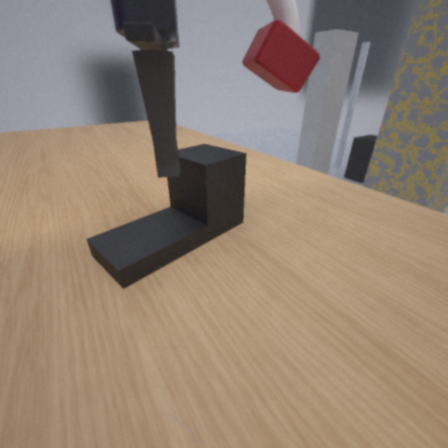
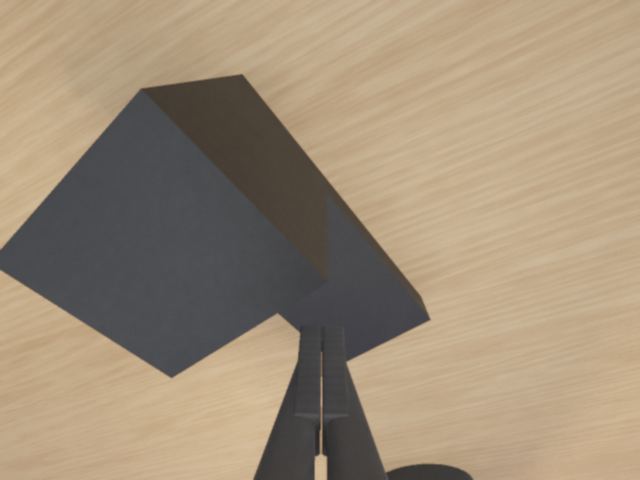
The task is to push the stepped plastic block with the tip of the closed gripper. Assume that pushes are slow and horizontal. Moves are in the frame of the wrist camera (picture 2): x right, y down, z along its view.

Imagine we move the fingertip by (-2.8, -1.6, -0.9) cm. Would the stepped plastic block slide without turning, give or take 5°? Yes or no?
Yes

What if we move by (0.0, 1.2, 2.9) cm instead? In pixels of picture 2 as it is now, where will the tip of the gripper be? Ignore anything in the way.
(321, 350)
